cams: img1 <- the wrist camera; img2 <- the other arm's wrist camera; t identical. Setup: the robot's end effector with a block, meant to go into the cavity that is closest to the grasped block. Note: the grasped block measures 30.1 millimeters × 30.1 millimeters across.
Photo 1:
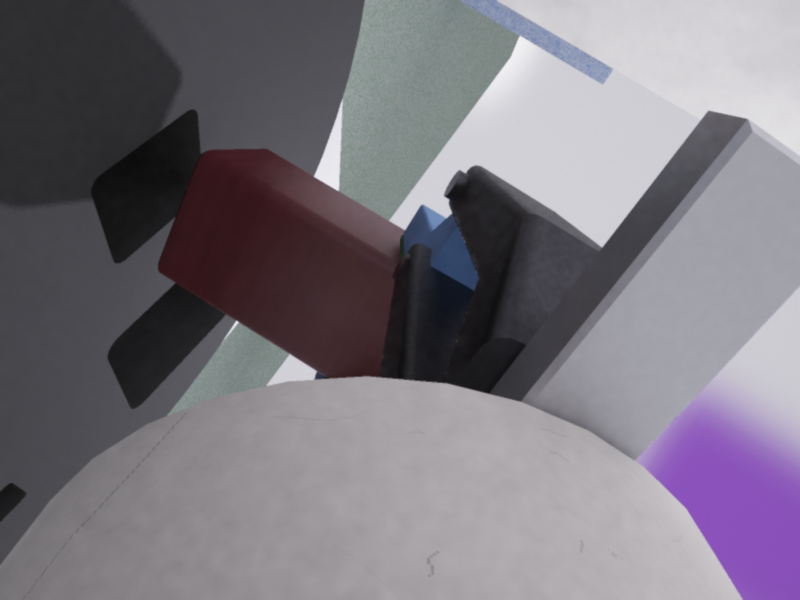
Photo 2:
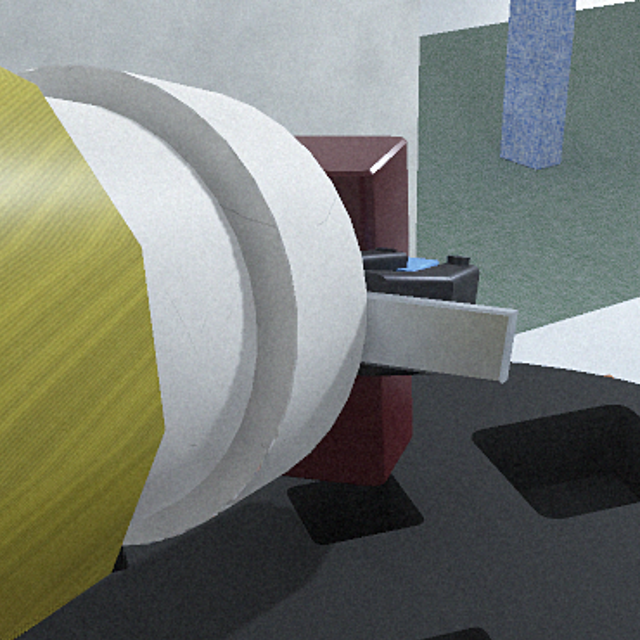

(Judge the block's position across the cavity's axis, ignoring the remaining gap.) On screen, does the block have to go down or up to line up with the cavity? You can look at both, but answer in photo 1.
Down

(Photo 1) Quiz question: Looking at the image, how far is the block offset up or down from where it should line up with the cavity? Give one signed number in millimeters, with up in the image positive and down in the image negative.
+4 mm

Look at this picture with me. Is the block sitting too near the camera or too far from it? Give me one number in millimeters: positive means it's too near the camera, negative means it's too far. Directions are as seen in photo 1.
-2 mm

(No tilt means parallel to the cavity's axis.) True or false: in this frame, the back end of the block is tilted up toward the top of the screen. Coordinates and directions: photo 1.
True

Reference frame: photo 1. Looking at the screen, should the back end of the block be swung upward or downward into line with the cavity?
downward

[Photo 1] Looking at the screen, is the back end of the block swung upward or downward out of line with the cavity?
upward
